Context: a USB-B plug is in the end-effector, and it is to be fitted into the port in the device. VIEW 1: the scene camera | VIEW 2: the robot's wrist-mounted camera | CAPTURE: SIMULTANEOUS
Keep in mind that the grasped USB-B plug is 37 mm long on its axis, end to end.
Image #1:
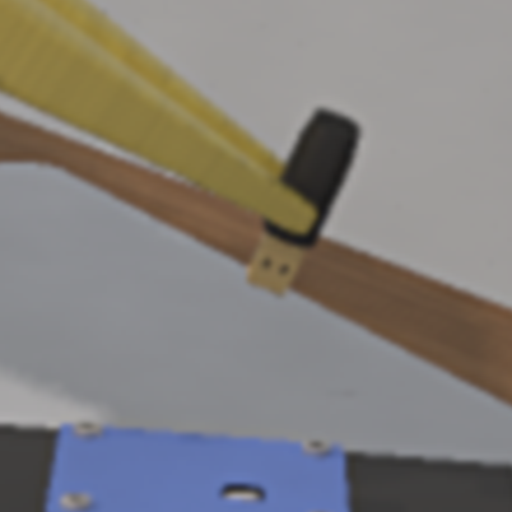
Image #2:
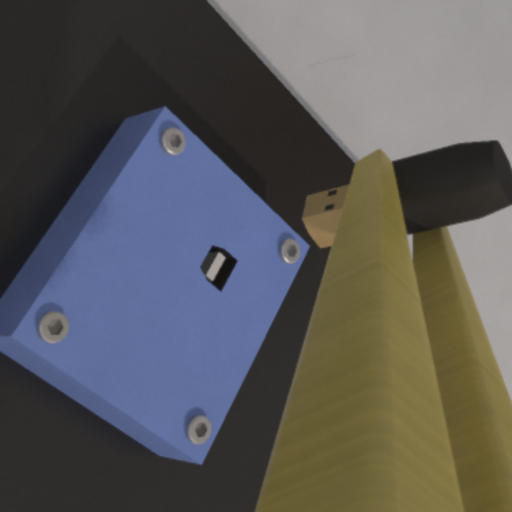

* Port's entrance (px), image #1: [243, 491]
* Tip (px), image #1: [265, 282]
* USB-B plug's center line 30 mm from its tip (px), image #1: [324, 152]
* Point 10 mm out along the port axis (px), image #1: [247, 444]
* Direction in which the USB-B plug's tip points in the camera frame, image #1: [-0.36, 0.83, 0.43]
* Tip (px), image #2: [313, 219]
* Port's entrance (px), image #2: [218, 266]
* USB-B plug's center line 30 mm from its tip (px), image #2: [466, 181]
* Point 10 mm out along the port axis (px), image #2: [246, 264]
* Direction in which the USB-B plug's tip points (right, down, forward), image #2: [-0.87, 0.22, 0.43]
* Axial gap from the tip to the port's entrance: 40 mm
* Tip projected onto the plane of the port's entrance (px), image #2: [187, 234]
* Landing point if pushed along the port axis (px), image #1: [248, 472]
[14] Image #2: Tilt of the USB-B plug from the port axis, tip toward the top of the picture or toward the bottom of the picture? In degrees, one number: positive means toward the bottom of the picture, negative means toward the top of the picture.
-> 7.1
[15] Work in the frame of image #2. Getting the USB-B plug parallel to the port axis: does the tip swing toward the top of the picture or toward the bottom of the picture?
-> Up
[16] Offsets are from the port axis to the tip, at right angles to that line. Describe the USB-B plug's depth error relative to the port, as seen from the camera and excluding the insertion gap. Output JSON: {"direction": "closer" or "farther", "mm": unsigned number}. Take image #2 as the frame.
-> {"direction": "closer", "mm": 8}
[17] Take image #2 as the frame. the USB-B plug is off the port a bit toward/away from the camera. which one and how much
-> toward, 8 mm
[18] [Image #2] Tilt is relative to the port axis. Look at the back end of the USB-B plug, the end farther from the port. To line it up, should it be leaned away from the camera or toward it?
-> Toward it
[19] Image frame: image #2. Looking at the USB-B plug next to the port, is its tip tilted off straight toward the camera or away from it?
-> Its tip is tilted off toward the camera.
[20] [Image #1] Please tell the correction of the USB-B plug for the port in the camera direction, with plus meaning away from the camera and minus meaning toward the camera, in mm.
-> -11 mm
